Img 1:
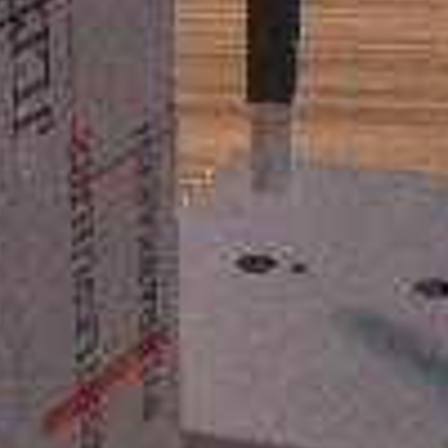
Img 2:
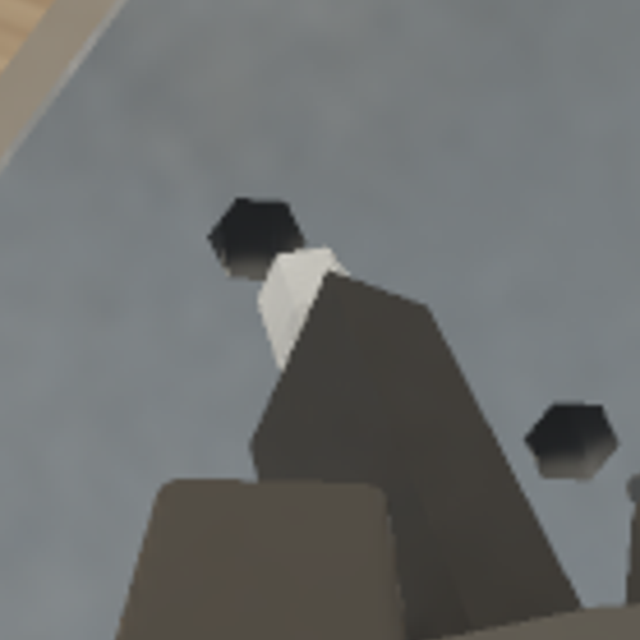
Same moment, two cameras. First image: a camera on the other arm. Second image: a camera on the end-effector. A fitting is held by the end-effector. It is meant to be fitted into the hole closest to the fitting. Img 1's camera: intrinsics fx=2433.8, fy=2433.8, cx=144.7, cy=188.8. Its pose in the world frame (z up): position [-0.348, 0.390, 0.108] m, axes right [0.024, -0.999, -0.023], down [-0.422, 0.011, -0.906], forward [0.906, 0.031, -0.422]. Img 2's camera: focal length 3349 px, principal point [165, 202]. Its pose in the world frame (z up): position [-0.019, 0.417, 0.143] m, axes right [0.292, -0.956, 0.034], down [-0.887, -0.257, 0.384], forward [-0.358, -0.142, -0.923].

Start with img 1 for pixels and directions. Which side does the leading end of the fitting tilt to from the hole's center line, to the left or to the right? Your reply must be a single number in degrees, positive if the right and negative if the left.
-1
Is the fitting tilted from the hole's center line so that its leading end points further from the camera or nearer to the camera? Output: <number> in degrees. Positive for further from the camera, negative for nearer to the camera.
-5
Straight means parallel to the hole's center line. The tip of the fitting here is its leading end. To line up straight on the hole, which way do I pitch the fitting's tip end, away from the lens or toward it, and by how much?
Away from the lens, 5°
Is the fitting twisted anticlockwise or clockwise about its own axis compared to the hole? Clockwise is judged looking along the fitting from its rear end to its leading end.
Anticlockwise
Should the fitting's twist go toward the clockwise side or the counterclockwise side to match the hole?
clockwise
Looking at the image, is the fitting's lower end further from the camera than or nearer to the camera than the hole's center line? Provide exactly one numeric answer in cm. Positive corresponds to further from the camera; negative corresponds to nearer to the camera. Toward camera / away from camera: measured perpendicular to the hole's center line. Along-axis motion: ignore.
0.17
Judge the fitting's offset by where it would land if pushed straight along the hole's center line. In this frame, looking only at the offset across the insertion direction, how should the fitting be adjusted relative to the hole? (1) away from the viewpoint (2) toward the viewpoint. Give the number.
2
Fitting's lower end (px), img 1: [269, 188]
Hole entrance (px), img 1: [256, 263]
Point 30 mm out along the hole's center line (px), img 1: [255, 31]
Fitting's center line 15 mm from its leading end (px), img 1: [272, 69]
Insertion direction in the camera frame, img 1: [0.02, 0.91, 0.42]
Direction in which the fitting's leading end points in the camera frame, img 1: [-0.01, 0.94, 0.34]
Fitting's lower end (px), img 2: [306, 290]
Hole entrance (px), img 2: [257, 240]
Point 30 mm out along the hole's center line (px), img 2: [295, 495]
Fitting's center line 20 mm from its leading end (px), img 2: [360, 435]
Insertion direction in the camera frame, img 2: [-0.03, -0.38, 0.92]
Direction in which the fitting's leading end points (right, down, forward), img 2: [-0.08, -0.31, 0.95]
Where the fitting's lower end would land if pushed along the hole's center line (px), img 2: [294, 221]
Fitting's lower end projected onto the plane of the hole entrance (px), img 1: [270, 257]
